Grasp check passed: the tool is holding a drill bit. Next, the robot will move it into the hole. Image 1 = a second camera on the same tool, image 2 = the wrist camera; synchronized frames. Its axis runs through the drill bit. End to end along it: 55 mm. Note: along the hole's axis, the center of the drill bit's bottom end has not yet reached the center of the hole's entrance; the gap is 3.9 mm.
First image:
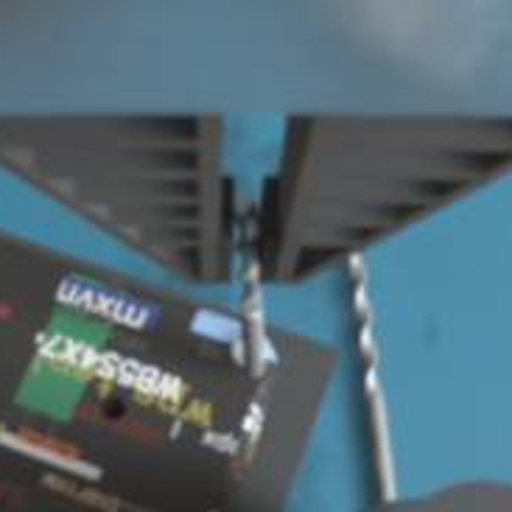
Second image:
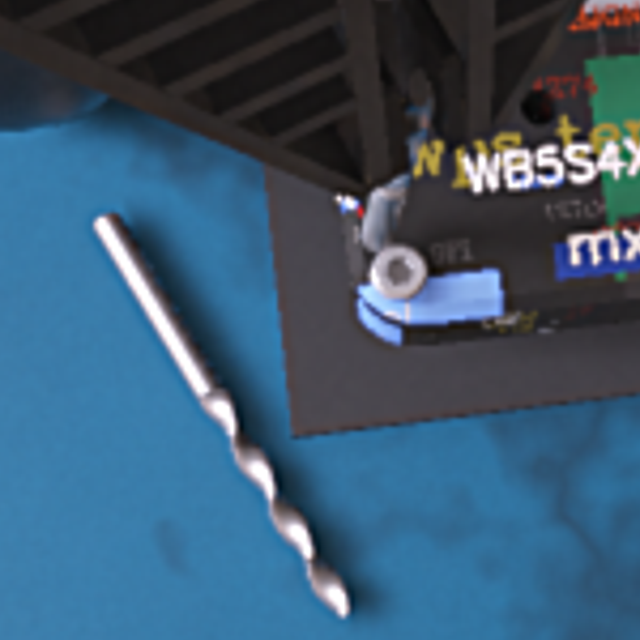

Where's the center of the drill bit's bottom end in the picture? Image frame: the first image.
(253, 369)

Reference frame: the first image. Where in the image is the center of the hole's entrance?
(113, 408)

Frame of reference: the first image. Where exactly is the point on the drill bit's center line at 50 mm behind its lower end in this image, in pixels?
(245, 225)

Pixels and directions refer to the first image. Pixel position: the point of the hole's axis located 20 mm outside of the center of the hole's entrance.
(103, 366)

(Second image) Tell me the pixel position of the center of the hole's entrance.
(539, 107)

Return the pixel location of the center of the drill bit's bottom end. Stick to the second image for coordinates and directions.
(376, 236)

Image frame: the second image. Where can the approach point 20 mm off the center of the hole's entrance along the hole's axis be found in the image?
(555, 54)

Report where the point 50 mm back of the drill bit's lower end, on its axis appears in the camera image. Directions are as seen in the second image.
(413, 107)

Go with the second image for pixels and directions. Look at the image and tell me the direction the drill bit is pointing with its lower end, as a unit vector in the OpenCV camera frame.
[-0.18, 0.20, 0.96]

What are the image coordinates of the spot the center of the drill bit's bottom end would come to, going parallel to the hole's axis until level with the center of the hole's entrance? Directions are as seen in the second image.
(376, 243)

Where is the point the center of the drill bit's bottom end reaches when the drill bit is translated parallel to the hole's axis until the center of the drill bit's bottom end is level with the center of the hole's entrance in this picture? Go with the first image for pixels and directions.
(253, 377)

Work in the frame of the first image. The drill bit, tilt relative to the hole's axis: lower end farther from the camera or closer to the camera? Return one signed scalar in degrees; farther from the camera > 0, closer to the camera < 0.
-1

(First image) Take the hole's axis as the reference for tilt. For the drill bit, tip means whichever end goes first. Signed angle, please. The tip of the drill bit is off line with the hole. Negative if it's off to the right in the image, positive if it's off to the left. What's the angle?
-3°

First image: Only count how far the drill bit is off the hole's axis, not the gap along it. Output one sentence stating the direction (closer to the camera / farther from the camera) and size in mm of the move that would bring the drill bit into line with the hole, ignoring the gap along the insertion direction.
Move it 4.3 mm closer to the camera.

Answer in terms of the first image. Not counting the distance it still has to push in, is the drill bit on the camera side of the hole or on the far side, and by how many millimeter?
On the far side, 4.3 mm.
